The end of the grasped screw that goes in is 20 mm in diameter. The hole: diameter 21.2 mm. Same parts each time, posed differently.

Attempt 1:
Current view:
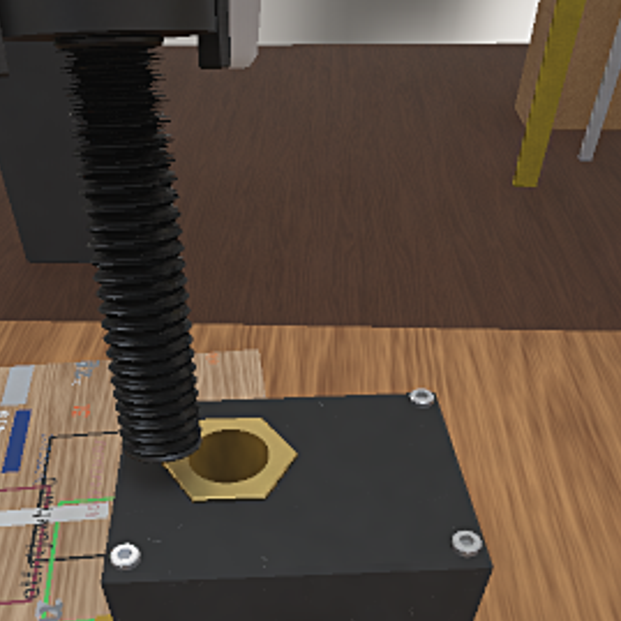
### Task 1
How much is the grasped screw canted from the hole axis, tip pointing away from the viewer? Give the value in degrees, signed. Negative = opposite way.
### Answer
-14

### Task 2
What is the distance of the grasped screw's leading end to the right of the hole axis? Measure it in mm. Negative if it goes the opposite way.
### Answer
-16.0

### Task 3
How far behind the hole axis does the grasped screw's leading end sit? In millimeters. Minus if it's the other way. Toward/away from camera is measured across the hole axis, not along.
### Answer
-3.0

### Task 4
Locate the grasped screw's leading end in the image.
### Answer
x=163, y=446

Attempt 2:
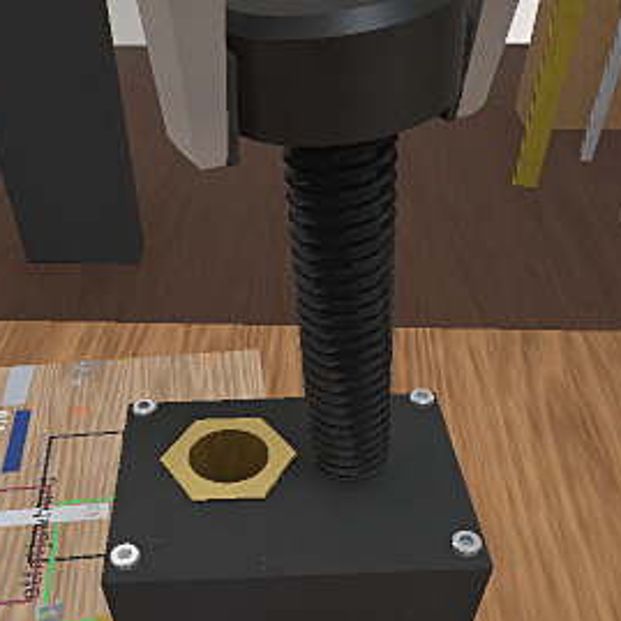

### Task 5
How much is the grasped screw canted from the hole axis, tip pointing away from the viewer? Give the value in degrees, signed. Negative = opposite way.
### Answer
3

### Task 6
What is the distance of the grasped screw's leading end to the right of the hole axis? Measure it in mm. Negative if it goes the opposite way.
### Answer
31.0

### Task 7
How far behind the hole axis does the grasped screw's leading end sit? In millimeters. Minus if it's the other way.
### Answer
-2.3

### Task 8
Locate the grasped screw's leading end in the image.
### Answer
x=349, y=455

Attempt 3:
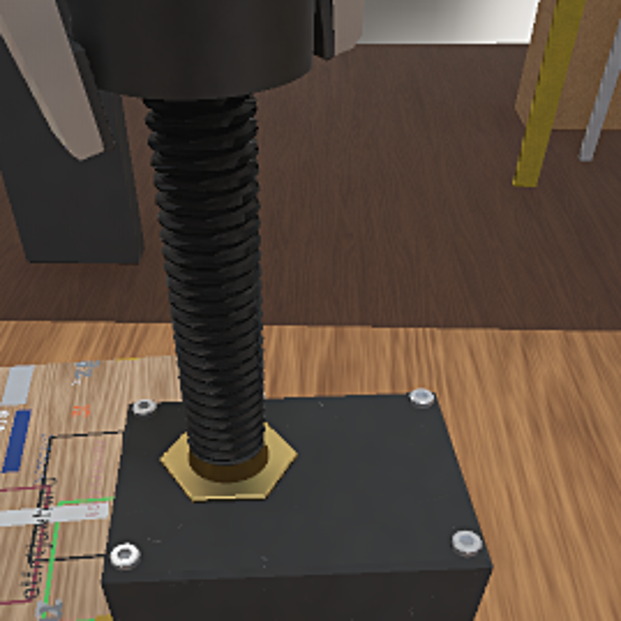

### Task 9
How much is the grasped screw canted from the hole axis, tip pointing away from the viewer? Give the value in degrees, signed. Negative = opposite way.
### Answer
0

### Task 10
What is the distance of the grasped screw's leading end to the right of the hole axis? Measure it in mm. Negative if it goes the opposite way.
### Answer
-0.2

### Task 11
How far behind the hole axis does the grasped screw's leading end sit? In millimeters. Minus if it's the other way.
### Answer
-0.4

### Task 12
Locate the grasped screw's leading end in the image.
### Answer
x=226, y=442

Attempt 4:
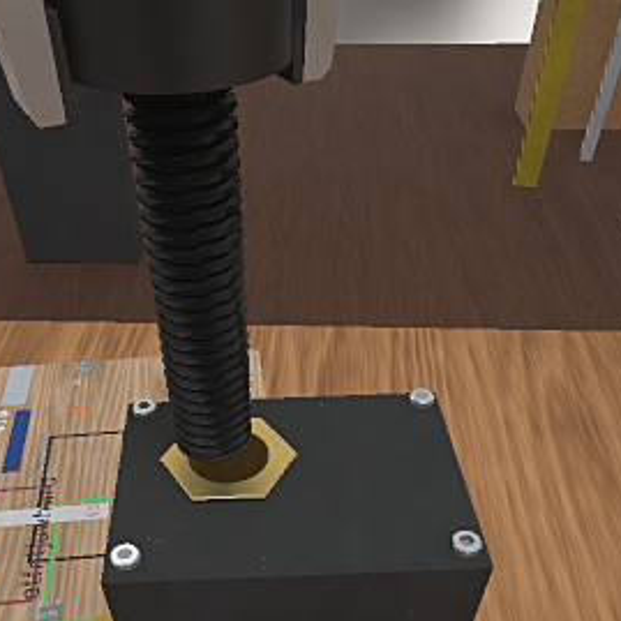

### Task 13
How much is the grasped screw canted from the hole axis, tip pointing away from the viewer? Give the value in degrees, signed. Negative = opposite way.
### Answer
0

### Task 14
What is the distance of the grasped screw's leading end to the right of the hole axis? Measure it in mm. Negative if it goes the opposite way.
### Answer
-3.4

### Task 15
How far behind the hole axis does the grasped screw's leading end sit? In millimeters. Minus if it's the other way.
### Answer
0.8

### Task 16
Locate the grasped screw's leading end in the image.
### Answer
x=213, y=438

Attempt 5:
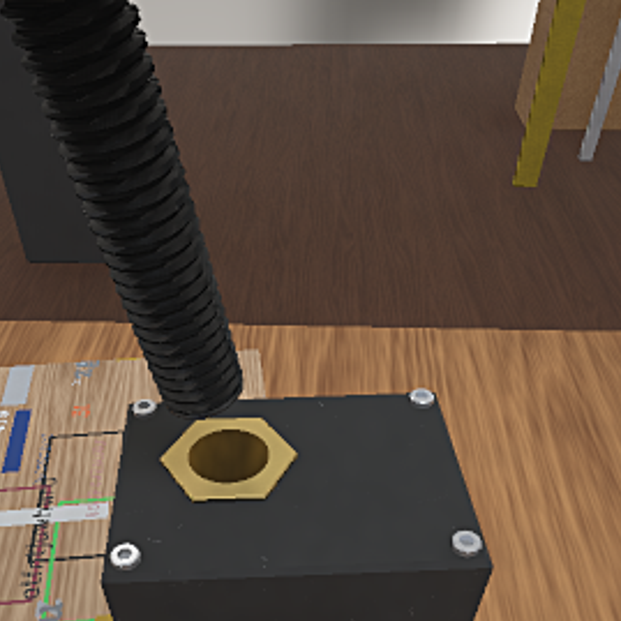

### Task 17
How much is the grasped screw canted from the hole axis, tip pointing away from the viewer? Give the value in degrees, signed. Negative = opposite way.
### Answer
3

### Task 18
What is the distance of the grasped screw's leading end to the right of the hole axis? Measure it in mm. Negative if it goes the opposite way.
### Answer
-4.5

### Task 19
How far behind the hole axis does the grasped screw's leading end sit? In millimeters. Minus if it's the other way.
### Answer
-1.7

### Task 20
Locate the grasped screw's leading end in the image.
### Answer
x=204, y=392

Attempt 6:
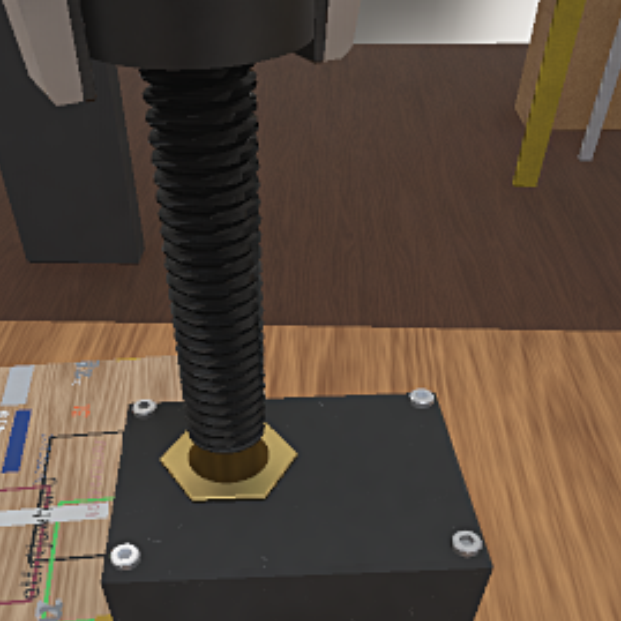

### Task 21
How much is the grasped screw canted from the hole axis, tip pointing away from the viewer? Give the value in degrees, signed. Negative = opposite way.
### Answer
0

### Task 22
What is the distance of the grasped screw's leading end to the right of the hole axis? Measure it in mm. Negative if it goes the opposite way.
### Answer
0.0

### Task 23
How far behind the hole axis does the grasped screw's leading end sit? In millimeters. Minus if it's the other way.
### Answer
0.0

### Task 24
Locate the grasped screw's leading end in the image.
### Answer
x=226, y=429

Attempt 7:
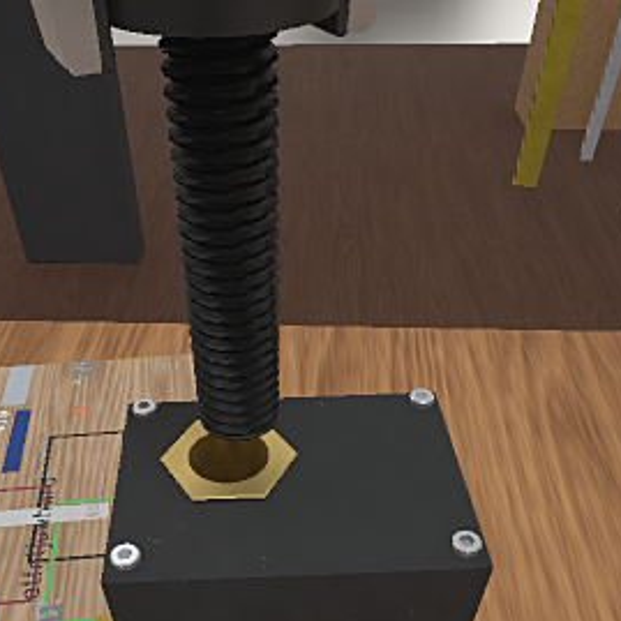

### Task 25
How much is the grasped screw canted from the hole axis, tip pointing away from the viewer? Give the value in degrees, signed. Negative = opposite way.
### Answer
0

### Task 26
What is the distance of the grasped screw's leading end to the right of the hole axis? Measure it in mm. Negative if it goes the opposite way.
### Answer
3.4

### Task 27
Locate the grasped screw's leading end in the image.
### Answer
x=239, y=417
